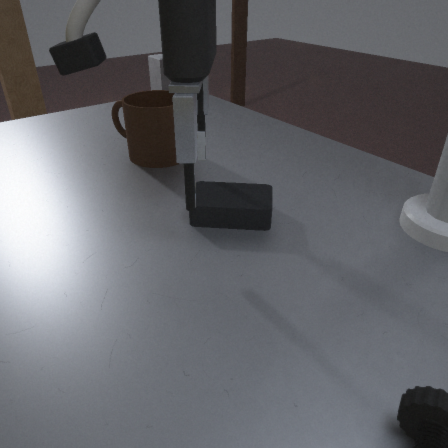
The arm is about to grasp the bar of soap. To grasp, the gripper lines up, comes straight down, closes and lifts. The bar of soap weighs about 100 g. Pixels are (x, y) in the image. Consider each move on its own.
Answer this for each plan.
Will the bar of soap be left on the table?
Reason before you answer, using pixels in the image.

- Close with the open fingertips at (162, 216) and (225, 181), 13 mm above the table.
Way in: clear.
The fingers overlap it by 13 mm from their tips.
They meet a corner or a slope.
That's too steep for friction to hold.
Answer: Yes

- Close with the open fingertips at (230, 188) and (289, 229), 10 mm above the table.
Way in: clear.
The fingers overlap it by 16 mm from their tips.
They meet a corner or a slope.
That's too steep for friction to hold.
Answer: Yes

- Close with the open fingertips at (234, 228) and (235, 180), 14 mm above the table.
Way in: clear.
The fingers overlap it by 11 mm from their tips.
Width at the pads: 56 mm
Once gripped, the pads press on it head-on.
Weight: about 100 g
Center of mass: (231, 204), 3 mm horizontally from the middle of where it's gripped
The pads can hold that.
Answer: No
